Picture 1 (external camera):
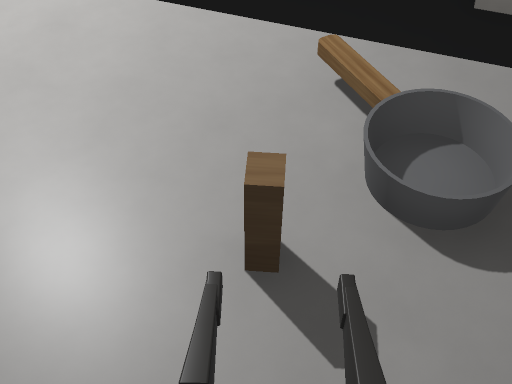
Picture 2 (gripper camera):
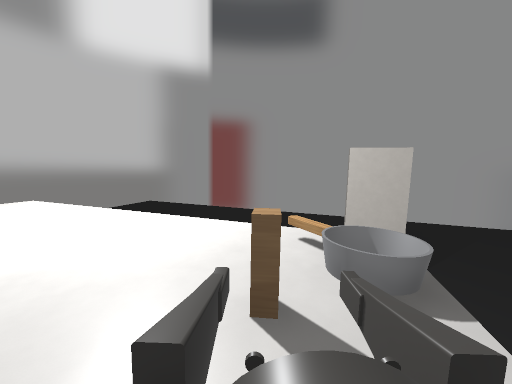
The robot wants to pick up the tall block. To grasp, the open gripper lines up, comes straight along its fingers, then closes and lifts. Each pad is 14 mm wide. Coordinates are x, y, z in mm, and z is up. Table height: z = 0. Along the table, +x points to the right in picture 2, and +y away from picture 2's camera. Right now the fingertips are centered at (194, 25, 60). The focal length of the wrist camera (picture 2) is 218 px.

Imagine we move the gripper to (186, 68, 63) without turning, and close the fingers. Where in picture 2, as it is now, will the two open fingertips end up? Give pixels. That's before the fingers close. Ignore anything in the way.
(226, 250) and (310, 252)

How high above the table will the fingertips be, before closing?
63 mm

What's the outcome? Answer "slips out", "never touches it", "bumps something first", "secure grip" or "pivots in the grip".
never touches it
